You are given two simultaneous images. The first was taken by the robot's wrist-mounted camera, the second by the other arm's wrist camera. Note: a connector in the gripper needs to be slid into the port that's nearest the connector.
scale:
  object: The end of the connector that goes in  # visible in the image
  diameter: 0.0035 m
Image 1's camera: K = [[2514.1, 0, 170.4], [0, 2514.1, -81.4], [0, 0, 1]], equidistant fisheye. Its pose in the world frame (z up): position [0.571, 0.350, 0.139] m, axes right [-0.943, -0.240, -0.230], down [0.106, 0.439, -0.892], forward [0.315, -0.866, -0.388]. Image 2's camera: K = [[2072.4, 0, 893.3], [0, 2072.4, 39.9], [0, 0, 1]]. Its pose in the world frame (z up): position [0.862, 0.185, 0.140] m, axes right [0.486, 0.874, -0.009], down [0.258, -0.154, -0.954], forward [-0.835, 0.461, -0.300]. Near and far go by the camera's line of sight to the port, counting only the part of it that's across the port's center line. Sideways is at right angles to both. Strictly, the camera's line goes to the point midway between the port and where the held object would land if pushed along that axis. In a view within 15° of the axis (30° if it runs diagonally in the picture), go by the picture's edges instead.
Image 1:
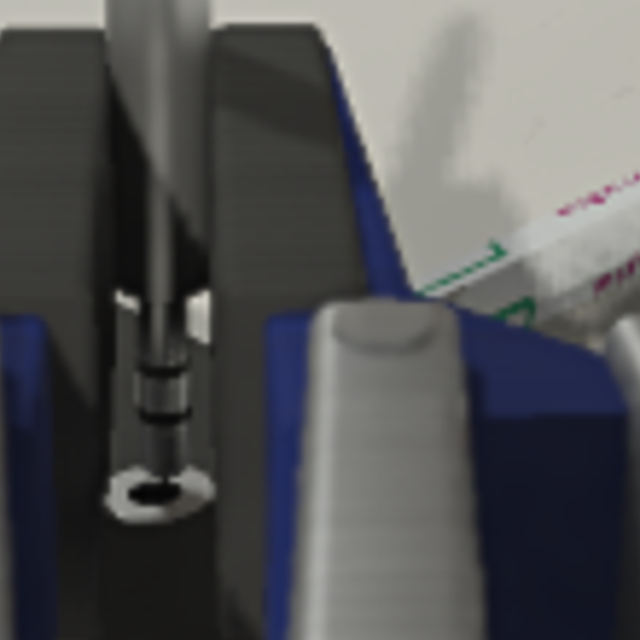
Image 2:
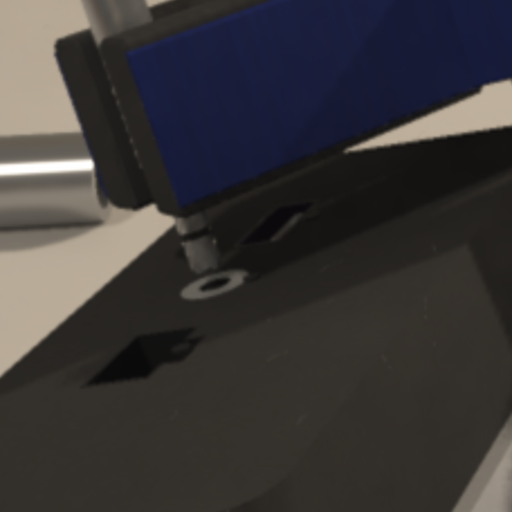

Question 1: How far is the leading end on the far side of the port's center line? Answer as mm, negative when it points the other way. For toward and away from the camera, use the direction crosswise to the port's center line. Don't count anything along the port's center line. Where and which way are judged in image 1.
0
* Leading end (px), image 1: (165, 470)
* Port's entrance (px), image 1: (155, 493)
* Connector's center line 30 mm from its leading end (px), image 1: (159, 47)
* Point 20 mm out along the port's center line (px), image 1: (128, 223)
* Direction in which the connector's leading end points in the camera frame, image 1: [0.01, 0.96, 0.28]
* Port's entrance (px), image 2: (214, 284)
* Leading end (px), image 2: (208, 269)
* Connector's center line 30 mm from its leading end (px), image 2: (123, 27)
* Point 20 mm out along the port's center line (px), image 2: (164, 126)
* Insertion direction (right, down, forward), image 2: [0.20, 0.94, 0.27]
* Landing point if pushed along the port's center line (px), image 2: (212, 283)
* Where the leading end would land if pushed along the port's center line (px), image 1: (167, 493)

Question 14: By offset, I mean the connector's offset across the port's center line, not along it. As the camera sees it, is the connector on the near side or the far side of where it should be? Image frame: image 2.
the far side

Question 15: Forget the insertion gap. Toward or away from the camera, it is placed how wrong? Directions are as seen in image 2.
Too far away from the camera
